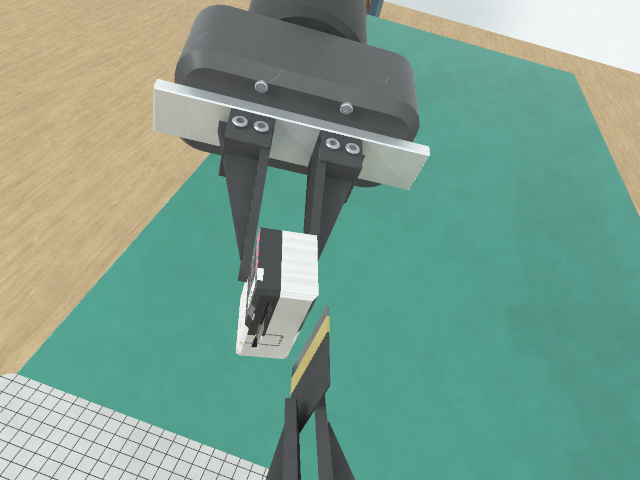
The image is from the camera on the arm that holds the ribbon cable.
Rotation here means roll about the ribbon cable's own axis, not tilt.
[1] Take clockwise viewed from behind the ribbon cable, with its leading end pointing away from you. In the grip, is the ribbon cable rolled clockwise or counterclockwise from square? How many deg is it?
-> clockwise, 25°

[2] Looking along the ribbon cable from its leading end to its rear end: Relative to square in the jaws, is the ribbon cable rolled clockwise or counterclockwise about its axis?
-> counterclockwise
